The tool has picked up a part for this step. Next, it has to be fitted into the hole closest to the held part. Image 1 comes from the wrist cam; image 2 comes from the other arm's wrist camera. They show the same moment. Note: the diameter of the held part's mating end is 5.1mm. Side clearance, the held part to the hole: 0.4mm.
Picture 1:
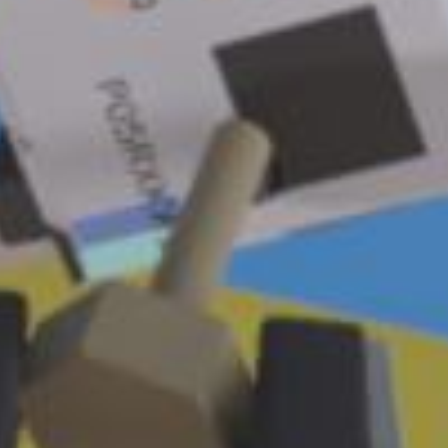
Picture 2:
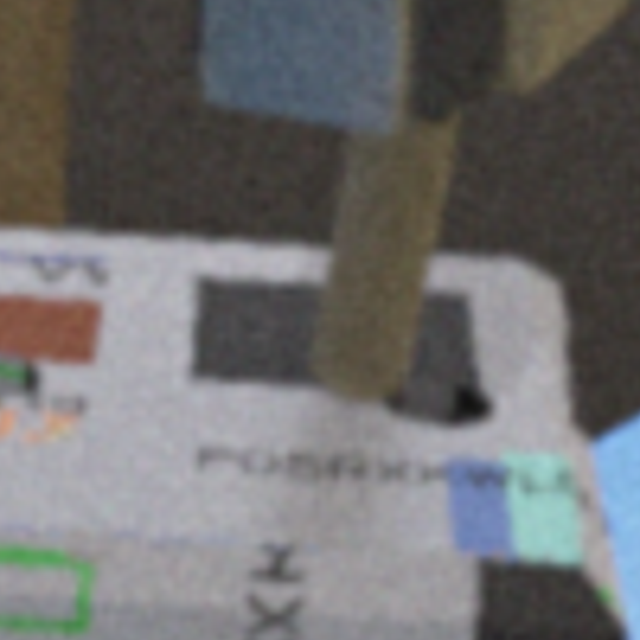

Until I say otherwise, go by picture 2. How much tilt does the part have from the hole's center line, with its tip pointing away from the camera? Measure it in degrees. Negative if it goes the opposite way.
17.1
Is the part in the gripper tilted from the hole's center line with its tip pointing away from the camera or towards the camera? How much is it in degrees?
away, 17.1°
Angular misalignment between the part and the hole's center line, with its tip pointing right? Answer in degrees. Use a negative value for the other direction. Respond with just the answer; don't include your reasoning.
-5.8
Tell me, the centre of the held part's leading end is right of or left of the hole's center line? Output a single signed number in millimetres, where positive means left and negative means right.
4.4
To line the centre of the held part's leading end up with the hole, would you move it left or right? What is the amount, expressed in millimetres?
right, 4.4 mm
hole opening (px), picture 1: (249, 176)
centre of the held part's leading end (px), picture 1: (243, 136)
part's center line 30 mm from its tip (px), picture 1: (131, 418)
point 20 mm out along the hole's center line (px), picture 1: (244, 330)
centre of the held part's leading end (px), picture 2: (356, 377)
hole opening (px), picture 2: (439, 403)
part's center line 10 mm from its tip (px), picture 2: (385, 226)
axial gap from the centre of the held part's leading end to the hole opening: 0.7 mm
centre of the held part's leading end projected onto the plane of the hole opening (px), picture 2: (355, 390)
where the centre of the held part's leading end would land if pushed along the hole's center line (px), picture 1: (243, 132)
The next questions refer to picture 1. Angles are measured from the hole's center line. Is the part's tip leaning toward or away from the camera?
It's leaning toward the camera.
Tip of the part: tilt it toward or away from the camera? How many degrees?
Away, 10.7°
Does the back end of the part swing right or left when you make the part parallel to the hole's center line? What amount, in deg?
right, 14.6°
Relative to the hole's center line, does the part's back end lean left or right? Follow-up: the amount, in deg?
left, 14.6°
